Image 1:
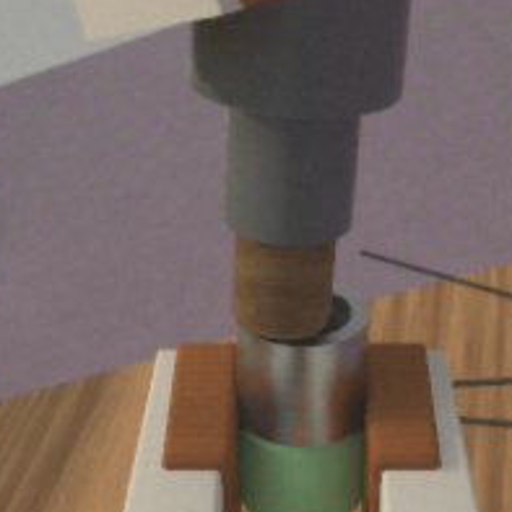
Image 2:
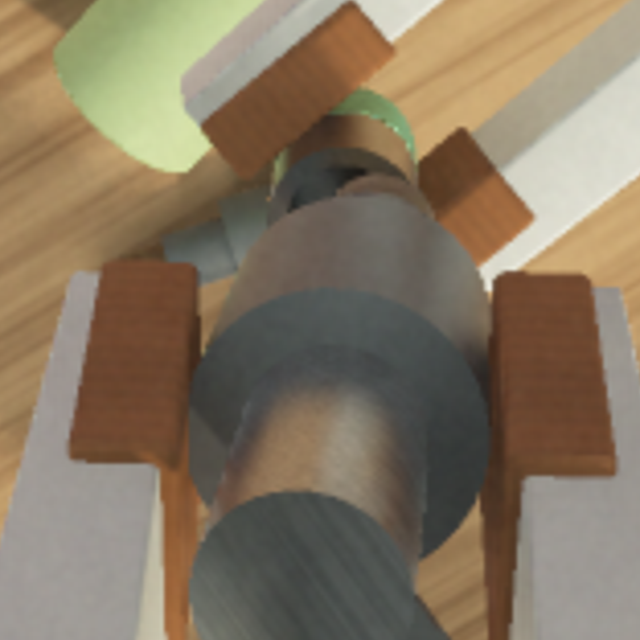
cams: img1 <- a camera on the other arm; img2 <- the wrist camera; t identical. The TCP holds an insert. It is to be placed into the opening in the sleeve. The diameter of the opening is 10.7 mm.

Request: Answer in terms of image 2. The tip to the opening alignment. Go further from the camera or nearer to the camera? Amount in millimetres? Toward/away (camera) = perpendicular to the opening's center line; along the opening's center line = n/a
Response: 0.4 mm nearer
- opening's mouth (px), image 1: (302, 311)
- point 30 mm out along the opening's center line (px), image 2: (341, 339)
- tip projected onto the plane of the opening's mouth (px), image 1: (280, 322)
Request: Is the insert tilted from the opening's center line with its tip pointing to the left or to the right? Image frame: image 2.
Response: right
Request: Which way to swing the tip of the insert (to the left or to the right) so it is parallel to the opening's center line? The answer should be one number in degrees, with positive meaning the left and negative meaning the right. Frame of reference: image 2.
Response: +4
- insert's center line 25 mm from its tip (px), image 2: (360, 320)
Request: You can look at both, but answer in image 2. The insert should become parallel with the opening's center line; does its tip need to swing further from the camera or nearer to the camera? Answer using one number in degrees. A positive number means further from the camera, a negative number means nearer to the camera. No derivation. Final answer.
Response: -1
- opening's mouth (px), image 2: (344, 221)
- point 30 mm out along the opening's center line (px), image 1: (305, 48)
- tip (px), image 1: (280, 316)
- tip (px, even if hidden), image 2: (379, 228)
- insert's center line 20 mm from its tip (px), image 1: (292, 140)
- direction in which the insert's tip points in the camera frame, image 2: [0.10, -0.14, 0.99]
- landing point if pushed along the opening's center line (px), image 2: (379, 225)
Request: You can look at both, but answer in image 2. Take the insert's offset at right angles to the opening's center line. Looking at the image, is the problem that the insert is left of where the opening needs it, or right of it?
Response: It's right of it.
